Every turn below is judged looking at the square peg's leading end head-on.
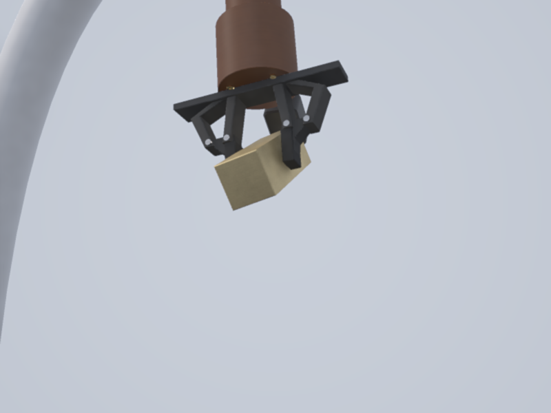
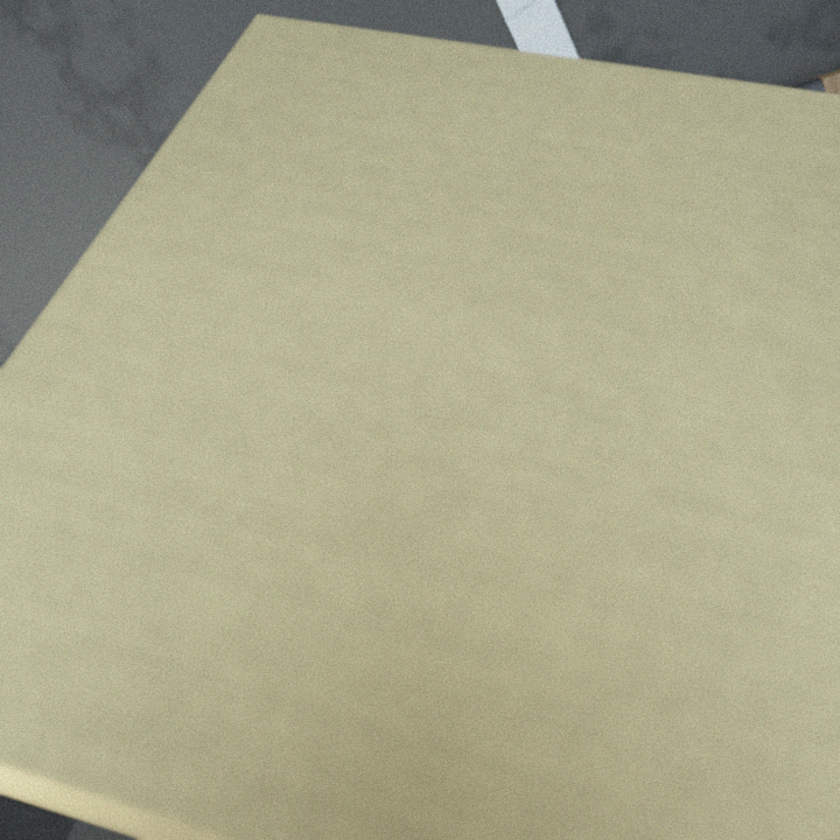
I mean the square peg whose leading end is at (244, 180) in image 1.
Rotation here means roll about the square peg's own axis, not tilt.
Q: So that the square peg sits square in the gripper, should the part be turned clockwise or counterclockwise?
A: clockwise
